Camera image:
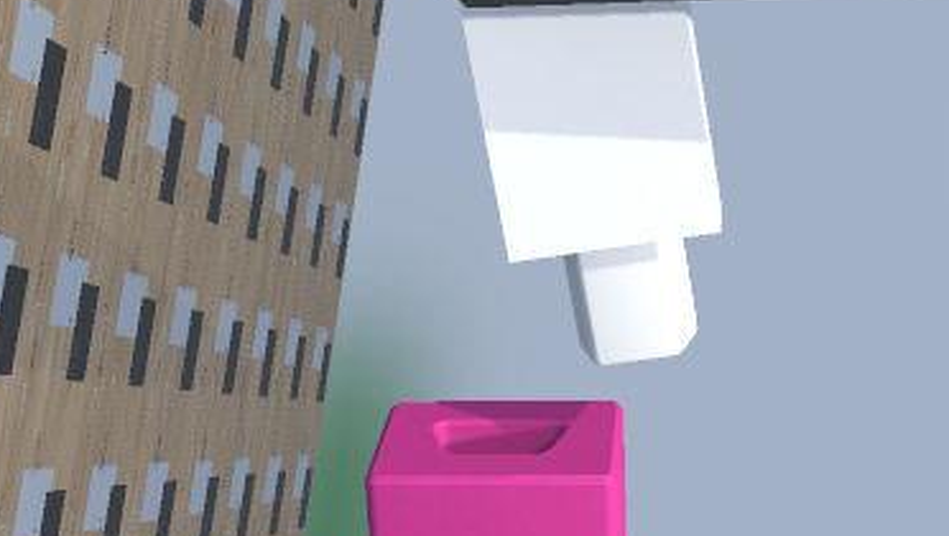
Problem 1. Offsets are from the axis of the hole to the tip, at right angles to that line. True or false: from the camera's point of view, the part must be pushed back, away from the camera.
True
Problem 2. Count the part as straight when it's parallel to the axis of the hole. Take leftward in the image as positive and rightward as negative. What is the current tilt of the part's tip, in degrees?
-8.1°
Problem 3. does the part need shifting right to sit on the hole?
no
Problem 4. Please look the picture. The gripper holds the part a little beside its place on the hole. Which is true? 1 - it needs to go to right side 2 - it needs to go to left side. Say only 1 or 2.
2
